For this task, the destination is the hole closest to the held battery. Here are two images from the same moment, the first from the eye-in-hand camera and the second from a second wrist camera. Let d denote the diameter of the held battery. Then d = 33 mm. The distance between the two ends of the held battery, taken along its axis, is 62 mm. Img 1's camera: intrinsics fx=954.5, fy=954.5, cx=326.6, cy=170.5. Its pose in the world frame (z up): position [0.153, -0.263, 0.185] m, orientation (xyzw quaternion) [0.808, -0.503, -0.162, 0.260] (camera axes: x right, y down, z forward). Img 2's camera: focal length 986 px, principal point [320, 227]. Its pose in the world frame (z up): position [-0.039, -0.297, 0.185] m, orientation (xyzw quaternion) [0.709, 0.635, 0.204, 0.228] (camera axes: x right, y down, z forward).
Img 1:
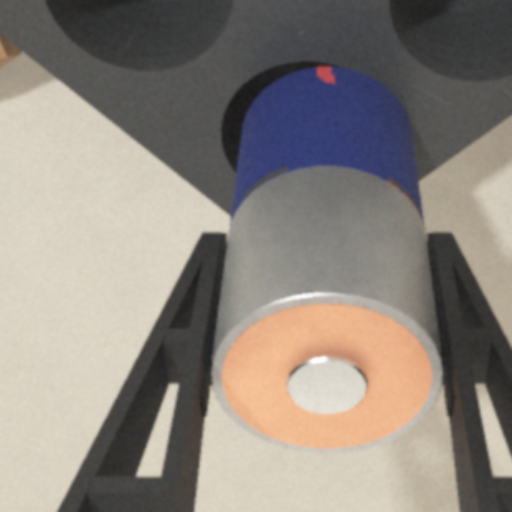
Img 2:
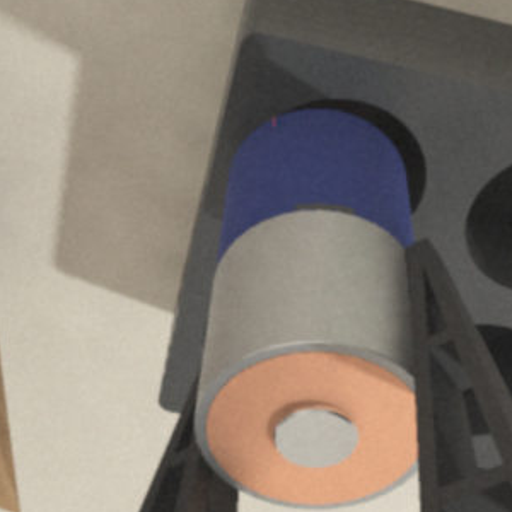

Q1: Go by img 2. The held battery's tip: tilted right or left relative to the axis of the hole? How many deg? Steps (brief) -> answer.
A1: Tip at [317, 186]
50 mm back along its center line: [316, 376]
If it were straight, that would be at [316, 376]
The difference has a component of 0.0 px right
At about 6.92 px/mm, that's 0.0 / 6.92 = 0.0 mm
Its tail end leans asin(0.0 / 50) = 0° that way
Answer: 0°
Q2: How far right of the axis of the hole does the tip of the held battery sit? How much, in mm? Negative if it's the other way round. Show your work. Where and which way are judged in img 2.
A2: Tip at [317, 186], hole at [336, 178]
Gap along the axis ≈ 0.2 mm
Pushed straight in, it lands at [317, 185]
Its miss has a component of 18.9 px left
Scale that way ≈ 5.39 px/mm
Offset = 18.9 / 5.39 = 3.5 mm
Answer: -3.5
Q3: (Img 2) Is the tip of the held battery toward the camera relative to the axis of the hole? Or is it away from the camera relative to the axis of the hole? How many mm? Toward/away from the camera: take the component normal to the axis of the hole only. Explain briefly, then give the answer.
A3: Img 2: tip at [317, 186], hole at [336, 178]
Img 1: tip at [327, 140], hole at [307, 137]
Let g be the gap along the axis, d the offset away from img 2's camera, and s the offset to the right in img 2
s ≈ -3.5 mm
In img 2 it looks 1.3 mm out along the axis: 0.54 g + 0.84 d + 0.01 s = 1.3
In img 1 it looks 0.5 mm out along the axis: 0.55 g - 0.72 d - 0.41 s = 0.5
Solving: g = 0.2 mm, d = 1.5 mm
Answer: away, 1.5 mm
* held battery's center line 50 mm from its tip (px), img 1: [327, 325]
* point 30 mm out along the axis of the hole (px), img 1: [304, 236]
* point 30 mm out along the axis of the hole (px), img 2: [338, 280]
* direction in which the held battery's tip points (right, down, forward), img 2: [0.00, -0.58, 0.81]
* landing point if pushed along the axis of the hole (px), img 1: [327, 140]
